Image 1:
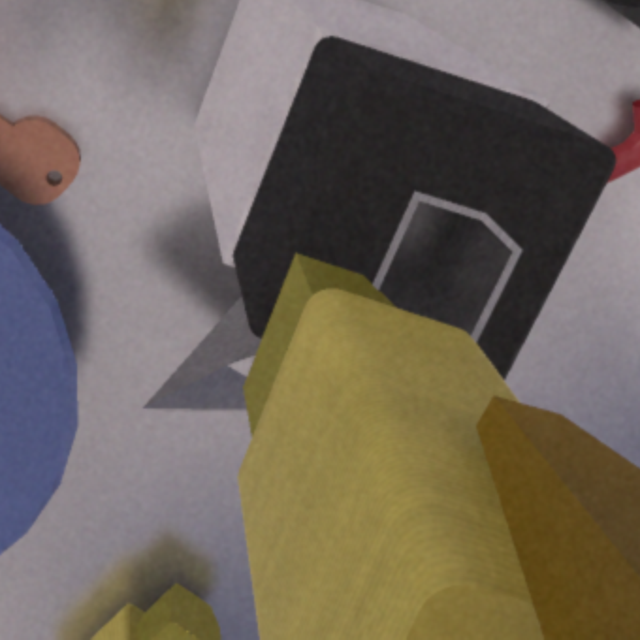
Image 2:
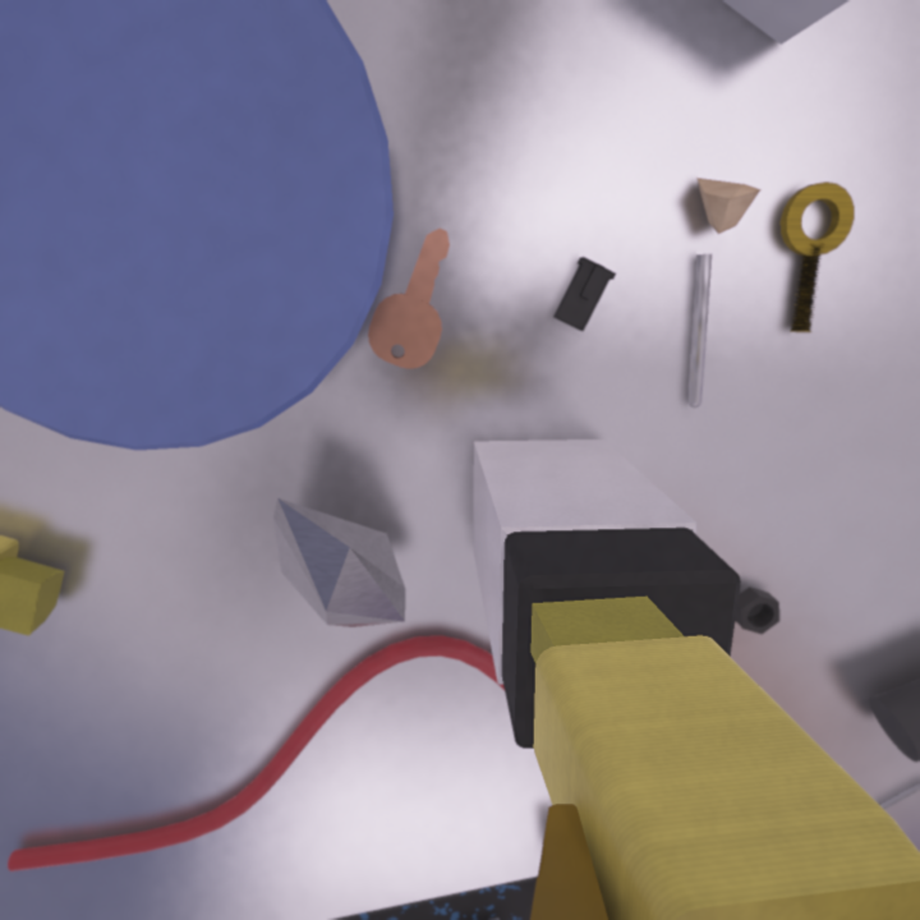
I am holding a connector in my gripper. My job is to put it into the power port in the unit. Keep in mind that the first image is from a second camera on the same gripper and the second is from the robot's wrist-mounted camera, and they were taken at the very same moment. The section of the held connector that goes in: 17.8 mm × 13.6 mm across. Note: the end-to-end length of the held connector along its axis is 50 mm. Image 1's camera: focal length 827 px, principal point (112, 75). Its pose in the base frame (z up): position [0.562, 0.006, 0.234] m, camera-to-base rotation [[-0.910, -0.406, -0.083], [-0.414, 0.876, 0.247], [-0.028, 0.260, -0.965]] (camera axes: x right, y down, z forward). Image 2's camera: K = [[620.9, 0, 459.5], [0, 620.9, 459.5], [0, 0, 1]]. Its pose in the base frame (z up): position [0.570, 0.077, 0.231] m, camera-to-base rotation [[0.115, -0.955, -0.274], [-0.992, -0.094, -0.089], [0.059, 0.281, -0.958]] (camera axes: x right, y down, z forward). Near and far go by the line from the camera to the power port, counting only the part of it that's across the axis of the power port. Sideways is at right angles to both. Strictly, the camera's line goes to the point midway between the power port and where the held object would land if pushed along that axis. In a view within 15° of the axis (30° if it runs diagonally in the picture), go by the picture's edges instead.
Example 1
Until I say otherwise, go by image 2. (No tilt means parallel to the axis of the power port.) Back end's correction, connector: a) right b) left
b
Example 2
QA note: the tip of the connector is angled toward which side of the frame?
Left
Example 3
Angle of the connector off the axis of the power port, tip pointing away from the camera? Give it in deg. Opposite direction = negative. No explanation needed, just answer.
1
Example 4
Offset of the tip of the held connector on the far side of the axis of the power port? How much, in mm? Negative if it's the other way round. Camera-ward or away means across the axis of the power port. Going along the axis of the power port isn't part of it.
-17
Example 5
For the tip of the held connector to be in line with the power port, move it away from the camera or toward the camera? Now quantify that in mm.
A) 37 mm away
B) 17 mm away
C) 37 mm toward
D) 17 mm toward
B
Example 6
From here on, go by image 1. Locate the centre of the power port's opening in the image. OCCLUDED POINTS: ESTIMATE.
(441, 278)
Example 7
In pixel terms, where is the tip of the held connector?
(323, 338)
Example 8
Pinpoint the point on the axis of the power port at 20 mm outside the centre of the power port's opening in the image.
(509, 374)
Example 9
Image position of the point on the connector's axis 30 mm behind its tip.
(395, 523)
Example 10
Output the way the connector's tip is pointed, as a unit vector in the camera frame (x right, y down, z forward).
[0.06, -0.19, 0.98]
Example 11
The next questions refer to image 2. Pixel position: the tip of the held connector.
(587, 639)
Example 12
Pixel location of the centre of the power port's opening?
(608, 682)
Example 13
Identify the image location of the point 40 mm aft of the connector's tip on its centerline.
(727, 863)
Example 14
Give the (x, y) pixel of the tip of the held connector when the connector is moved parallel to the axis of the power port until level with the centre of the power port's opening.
(572, 605)
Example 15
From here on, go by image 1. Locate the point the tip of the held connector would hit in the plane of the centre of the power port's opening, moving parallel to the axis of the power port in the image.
(306, 293)
